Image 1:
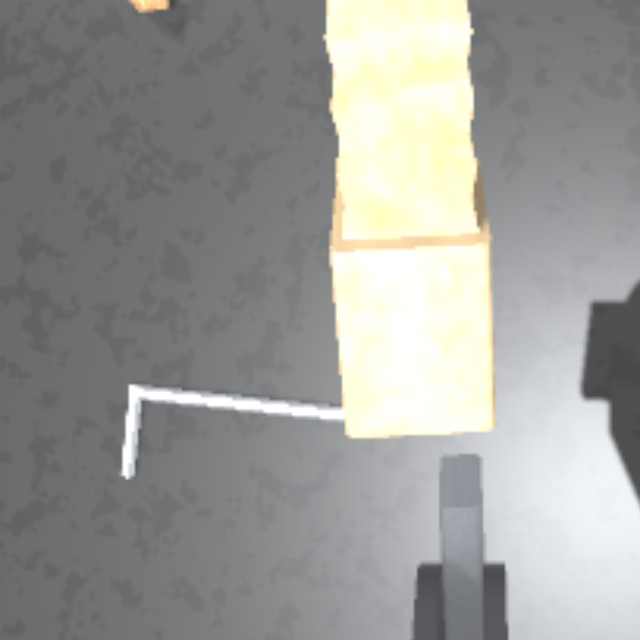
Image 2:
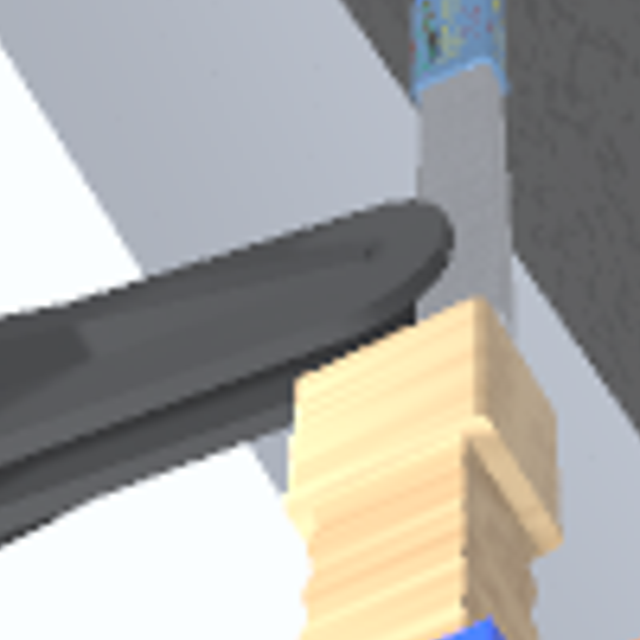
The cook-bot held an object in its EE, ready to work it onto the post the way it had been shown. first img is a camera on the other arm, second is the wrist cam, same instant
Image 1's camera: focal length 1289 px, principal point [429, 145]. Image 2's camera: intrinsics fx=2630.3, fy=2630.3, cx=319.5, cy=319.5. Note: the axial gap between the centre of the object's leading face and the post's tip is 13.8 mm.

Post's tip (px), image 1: [460, 480]
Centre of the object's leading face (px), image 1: [420, 380]
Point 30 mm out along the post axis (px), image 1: [448, 221]
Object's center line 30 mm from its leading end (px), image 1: [403, 97]
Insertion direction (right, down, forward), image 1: [0.05, 0.92, 0.39]
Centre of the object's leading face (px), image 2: [426, 398]
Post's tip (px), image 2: [466, 341]
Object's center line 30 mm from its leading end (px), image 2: [421, 600]
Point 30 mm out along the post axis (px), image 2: [470, 523]
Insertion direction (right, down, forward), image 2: [0.04, -0.48, 0.87]
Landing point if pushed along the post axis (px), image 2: [427, 321]
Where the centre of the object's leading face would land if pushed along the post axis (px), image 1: [426, 494]
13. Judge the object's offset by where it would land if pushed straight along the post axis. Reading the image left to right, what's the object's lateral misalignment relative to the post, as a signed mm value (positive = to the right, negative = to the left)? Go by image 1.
-3.6 mm
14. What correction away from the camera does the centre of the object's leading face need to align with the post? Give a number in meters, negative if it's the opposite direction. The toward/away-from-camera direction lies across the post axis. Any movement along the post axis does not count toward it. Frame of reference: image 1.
+0.0021
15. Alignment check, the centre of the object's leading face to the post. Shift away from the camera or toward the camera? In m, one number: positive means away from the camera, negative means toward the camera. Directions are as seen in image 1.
+0.0021
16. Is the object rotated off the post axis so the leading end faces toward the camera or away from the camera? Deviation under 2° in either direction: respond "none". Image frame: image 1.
none
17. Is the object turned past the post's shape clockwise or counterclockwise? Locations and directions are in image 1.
counterclockwise
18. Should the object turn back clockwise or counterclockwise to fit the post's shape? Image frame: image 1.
clockwise
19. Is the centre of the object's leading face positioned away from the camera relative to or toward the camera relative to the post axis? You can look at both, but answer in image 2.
Toward
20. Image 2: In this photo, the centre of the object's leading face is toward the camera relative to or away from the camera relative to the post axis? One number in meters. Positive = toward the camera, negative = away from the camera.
+0.0022
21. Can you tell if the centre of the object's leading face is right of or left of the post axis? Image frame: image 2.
Left
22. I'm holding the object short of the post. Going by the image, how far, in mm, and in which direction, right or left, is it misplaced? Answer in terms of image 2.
3.5 mm, left
